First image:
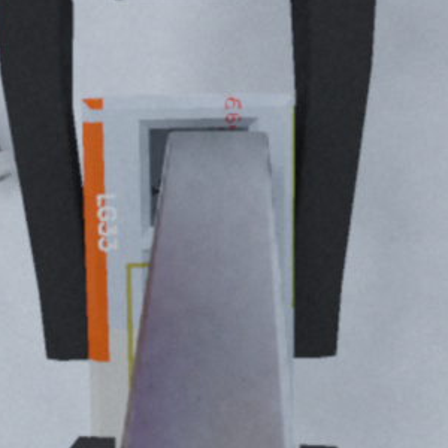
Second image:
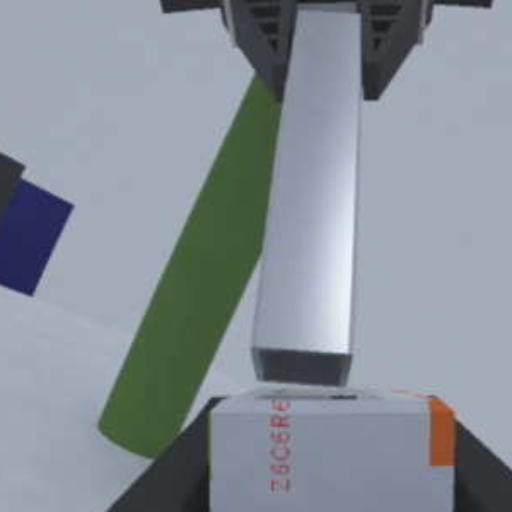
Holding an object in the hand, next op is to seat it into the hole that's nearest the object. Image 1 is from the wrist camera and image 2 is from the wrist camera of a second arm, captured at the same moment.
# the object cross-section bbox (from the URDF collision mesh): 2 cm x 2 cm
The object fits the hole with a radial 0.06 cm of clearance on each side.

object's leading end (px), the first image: (217, 176)
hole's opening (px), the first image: (199, 178)
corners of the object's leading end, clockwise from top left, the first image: (167, 131), (268, 131), (266, 219), (170, 218)
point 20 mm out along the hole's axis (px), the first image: (203, 190)
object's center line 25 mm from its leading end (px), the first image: (215, 239)
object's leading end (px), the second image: (301, 368)
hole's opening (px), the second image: (318, 396)
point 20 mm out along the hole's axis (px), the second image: (318, 300)
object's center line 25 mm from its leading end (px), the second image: (309, 264)
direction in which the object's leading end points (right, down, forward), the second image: [-0.07, 0.91, -0.40]
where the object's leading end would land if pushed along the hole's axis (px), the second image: (301, 397)
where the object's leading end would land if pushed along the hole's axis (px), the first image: (216, 173)
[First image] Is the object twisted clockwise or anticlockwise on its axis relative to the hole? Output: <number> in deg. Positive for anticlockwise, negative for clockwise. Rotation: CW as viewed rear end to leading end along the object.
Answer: 0
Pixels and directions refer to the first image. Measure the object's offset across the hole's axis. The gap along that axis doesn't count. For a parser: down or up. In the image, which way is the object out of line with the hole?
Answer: up
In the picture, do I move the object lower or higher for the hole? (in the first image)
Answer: Move it lower in the picture.
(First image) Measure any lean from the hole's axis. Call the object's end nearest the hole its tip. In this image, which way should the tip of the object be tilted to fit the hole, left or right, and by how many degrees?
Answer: Left, 4 degrees
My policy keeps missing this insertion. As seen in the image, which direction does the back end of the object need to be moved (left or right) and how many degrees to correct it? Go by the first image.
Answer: Right, 4 degrees
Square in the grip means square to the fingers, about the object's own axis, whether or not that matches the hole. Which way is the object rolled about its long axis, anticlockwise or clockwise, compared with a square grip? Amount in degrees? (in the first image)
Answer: 3 degrees anticlockwise
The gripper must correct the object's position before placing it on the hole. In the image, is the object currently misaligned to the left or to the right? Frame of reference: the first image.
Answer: To the right
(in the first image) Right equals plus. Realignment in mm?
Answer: -4 mm
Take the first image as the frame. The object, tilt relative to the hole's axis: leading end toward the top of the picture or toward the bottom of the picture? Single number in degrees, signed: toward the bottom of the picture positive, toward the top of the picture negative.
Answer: -21
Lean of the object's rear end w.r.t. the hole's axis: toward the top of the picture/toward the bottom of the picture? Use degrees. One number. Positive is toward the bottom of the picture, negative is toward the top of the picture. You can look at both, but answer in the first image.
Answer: 21
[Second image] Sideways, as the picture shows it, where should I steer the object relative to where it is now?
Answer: Further right
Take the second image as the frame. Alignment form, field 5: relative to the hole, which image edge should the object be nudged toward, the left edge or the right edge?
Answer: Right edge
